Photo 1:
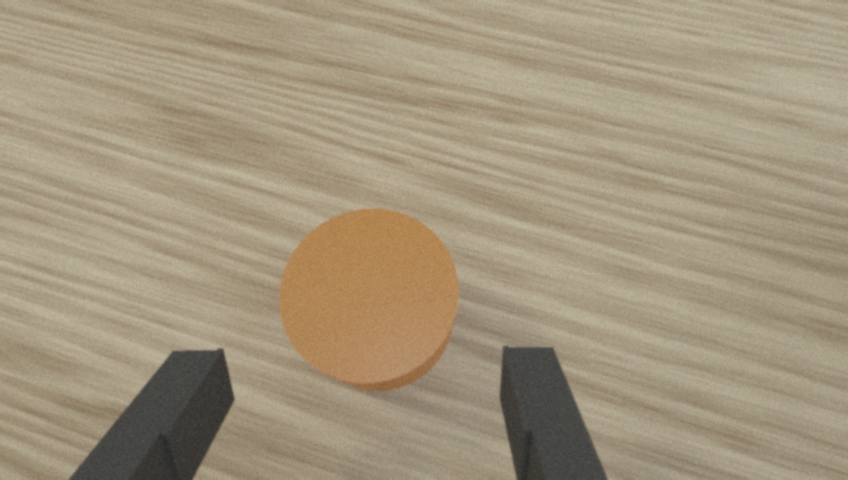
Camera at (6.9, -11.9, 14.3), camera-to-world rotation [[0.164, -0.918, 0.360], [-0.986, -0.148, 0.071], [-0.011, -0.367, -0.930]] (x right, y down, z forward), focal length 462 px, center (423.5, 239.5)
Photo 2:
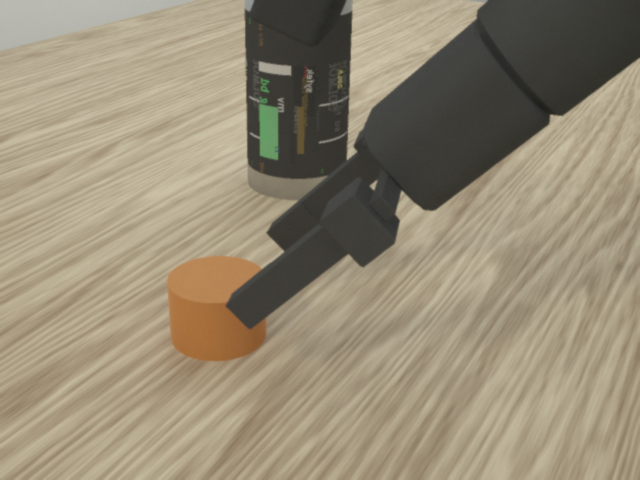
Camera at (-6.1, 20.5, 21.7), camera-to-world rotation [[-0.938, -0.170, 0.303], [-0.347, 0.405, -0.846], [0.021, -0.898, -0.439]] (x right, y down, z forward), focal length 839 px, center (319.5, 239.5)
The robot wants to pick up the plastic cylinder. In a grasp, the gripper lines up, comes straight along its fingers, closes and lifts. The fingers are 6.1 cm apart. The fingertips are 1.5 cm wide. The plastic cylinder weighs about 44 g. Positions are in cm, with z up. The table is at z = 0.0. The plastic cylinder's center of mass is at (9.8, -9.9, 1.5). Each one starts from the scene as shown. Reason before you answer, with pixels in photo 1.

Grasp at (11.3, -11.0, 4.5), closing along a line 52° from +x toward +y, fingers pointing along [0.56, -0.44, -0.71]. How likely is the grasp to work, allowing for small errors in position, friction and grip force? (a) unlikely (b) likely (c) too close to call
Open fingertips: (340, 134) and (517, 310)
Their height above the table: 4.5 cm
Way in: clear.
Between the pads: nothing. They close 1.3 cm to the side of it.
Answer: a

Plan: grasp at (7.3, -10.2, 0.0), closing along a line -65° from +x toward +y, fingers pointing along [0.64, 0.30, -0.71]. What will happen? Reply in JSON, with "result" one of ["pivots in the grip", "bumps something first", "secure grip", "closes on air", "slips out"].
Open fingertips: (271, 427) and (472, 368)
Their height above the table: 0.0 cm
Way in: a finger hits the table at (273, 462).
Answer: {"result": "bumps something first"}
